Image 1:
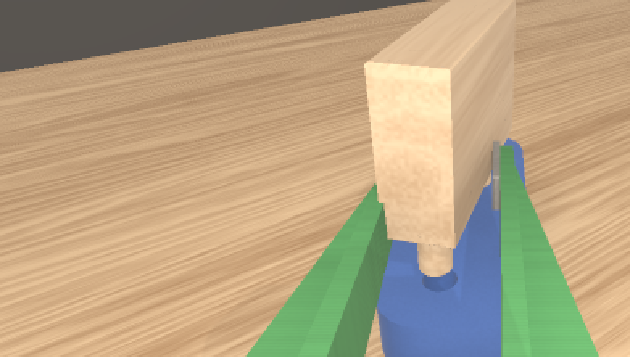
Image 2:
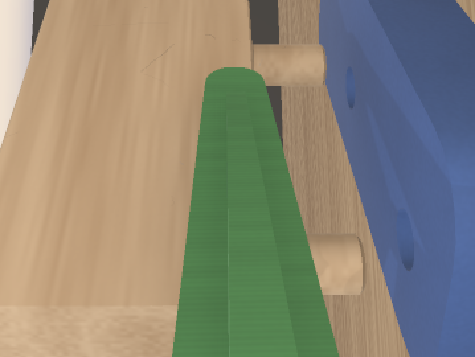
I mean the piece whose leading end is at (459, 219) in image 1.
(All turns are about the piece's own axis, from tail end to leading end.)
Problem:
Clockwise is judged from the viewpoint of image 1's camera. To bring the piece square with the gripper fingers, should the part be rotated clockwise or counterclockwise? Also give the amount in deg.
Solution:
Counterclockwise, 12.6°
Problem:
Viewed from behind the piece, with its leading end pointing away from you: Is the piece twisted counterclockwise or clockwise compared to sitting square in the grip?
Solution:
Clockwise
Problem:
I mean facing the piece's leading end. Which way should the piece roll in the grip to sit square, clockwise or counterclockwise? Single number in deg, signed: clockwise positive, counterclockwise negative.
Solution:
+12.6
